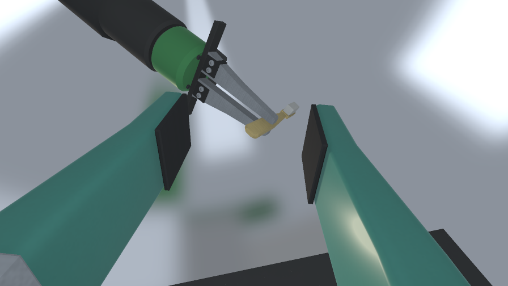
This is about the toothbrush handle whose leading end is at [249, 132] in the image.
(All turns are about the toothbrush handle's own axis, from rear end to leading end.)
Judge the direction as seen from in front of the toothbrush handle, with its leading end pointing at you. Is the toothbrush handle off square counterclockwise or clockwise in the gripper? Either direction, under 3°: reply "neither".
Clockwise
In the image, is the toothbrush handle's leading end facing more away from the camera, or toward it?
Toward
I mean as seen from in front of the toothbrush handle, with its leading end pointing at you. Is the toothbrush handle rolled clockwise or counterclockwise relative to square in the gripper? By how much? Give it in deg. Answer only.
Clockwise, 8°
